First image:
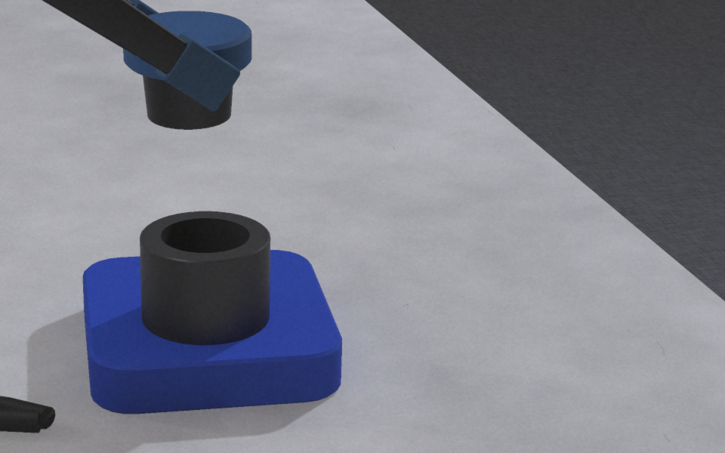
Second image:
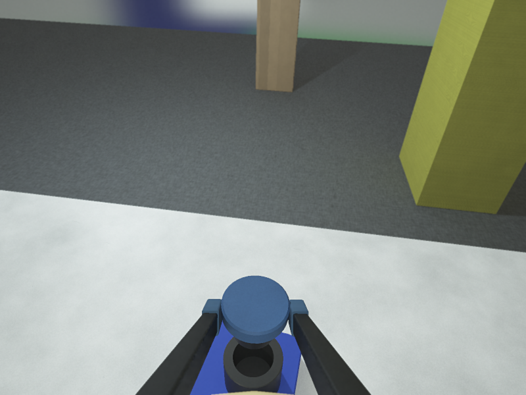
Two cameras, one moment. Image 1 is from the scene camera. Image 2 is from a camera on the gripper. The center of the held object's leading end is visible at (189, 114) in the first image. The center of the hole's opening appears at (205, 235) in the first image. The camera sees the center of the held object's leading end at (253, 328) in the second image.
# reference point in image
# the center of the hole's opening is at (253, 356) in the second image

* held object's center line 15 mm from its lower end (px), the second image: (255, 312)
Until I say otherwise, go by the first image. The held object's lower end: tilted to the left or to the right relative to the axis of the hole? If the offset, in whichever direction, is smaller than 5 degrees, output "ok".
ok
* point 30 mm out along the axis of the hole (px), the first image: (204, 130)
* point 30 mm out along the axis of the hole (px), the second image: (254, 326)
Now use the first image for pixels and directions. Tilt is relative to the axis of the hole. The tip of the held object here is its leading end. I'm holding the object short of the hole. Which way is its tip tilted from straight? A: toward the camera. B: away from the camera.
B
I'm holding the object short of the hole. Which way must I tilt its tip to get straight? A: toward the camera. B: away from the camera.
A
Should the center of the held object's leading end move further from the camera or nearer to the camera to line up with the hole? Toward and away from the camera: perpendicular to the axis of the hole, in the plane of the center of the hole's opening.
further
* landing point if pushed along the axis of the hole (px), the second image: (252, 363)
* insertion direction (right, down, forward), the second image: [-0.03, 0.80, 0.60]
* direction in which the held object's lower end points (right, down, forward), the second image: [-0.06, 0.78, 0.62]
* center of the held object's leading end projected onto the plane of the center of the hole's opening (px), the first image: (190, 237)
